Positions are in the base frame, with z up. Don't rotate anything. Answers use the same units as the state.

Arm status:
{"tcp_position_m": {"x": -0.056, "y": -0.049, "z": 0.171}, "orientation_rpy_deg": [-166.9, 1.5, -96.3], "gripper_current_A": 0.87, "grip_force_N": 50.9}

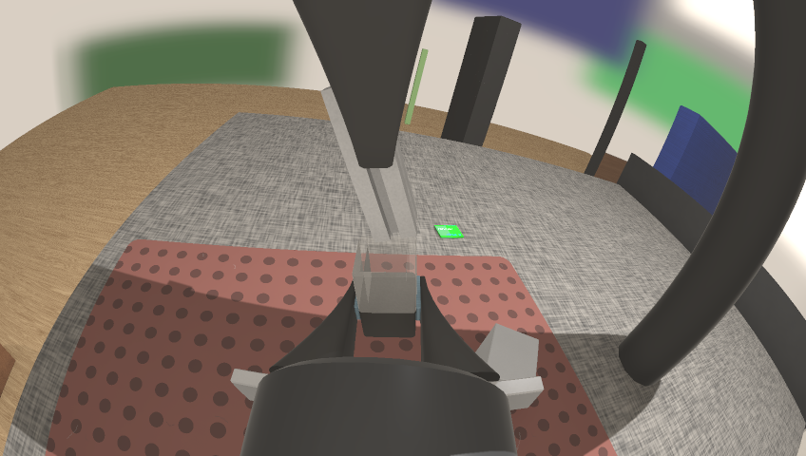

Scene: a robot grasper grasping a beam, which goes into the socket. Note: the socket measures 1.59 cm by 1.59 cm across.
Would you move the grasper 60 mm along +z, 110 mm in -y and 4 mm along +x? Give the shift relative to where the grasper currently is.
{"x": 0.004, "y": -0.110, "z": 0.060}
